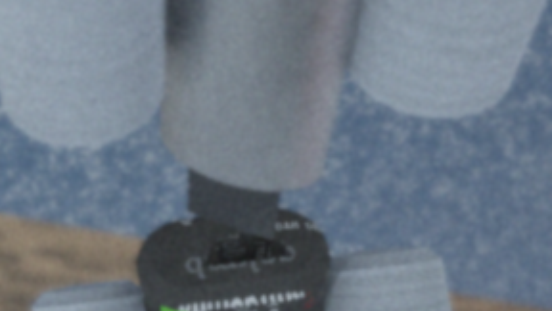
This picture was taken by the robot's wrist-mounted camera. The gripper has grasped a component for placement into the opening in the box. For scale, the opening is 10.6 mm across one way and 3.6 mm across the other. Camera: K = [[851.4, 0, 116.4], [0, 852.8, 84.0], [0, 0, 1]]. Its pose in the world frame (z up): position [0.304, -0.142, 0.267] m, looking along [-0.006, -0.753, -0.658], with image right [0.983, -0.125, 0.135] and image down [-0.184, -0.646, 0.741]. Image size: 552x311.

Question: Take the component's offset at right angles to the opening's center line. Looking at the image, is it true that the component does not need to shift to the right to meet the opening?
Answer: No
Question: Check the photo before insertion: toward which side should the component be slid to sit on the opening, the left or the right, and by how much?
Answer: The right, 1.1 mm
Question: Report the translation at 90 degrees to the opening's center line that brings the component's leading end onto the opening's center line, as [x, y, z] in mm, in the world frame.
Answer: [1.4, 0.0, -1.0]
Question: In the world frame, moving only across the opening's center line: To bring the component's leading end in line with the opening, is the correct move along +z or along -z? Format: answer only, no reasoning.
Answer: -z
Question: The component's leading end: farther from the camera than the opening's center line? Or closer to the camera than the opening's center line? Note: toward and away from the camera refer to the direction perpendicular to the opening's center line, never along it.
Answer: closer
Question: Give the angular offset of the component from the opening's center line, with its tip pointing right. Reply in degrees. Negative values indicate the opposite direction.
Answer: -4.2
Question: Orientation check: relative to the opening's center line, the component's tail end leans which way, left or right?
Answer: right
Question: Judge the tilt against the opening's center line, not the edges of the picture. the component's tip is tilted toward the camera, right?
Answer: yes
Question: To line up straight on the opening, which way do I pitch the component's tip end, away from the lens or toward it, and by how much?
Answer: Away from the lens, 3.4°
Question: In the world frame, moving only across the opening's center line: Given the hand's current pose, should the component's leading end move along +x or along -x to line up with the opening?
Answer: +x
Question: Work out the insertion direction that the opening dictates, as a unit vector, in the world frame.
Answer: [0.00, -1.00, -0.01]
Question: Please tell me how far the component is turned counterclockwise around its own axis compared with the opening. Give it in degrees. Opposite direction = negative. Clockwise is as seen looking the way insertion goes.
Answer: -27.1
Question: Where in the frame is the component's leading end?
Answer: (233, 216)
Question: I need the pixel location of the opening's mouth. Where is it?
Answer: (245, 247)
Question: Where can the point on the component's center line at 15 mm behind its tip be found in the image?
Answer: (242, 122)
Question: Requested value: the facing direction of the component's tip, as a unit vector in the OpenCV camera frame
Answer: [0.05, 0.68, 0.73]
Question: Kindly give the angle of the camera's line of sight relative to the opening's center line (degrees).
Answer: 29.0
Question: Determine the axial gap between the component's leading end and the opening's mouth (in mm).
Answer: 8.8
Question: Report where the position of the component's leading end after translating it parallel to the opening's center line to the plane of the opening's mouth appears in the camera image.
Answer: (235, 257)
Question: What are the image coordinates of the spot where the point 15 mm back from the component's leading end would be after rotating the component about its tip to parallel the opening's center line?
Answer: (230, 129)
